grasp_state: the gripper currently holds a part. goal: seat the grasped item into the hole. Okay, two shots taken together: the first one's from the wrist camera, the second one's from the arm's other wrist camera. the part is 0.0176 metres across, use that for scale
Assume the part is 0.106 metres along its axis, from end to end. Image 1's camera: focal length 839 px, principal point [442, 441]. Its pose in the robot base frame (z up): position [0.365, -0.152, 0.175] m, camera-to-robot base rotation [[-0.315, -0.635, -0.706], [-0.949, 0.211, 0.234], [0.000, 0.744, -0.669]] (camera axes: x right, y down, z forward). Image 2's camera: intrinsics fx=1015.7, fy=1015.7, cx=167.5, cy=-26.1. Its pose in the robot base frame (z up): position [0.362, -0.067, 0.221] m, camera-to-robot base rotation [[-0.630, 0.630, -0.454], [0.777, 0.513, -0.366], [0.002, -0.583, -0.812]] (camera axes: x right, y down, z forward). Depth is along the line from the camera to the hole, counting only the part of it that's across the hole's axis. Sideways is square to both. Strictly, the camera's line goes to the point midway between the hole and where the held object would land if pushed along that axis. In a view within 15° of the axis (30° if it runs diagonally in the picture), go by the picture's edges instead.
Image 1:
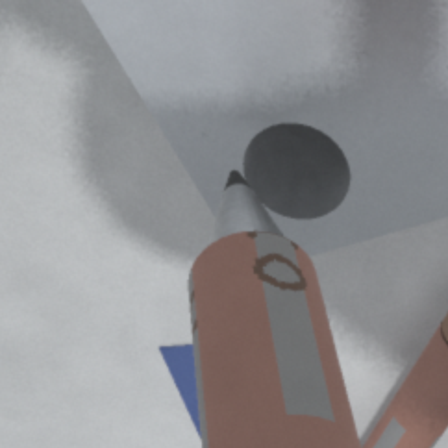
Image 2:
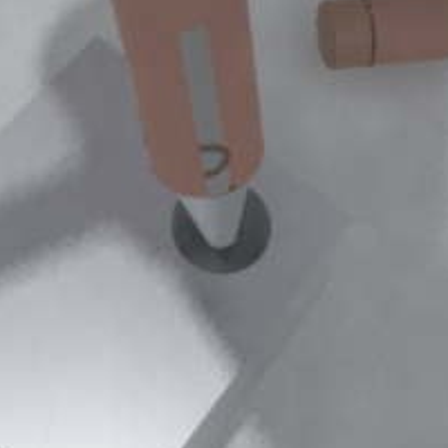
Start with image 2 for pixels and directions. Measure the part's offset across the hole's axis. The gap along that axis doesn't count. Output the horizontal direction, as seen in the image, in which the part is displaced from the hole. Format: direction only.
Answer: right
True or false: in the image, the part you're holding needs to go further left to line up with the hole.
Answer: True
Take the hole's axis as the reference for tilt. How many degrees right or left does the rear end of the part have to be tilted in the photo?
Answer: 9° right.
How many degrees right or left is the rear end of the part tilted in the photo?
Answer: 9° left.
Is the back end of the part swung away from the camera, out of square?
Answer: Yes
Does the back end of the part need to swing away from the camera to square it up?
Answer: No
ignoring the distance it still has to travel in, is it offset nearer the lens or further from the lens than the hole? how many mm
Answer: nearer the lens, 9.7 mm
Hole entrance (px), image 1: [297, 173]
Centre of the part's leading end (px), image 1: [235, 174]
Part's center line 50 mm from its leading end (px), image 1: [270, 383]
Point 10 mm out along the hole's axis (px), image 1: [290, 205]
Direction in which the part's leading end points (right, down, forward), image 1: [-0.25, -0.72, 0.65]
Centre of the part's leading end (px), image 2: [225, 258]
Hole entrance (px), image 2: [221, 224]
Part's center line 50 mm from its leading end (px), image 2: [190, 59]
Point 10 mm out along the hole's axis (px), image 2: [223, 203]
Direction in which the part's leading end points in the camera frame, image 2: [0.13, 0.73, 0.67]
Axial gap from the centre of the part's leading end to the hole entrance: 9.5 mm
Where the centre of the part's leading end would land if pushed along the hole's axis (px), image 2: [222, 277]
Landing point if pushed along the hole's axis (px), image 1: [244, 144]
